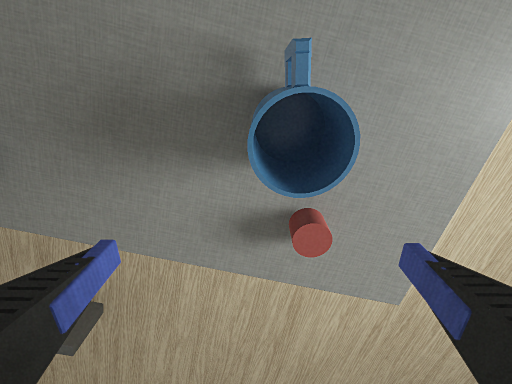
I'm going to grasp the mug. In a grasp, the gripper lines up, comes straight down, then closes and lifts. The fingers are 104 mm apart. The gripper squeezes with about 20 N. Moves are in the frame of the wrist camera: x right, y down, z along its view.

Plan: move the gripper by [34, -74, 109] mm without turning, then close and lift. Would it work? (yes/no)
yes

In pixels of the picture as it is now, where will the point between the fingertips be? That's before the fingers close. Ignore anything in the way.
[299, 128]

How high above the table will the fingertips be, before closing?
48 mm
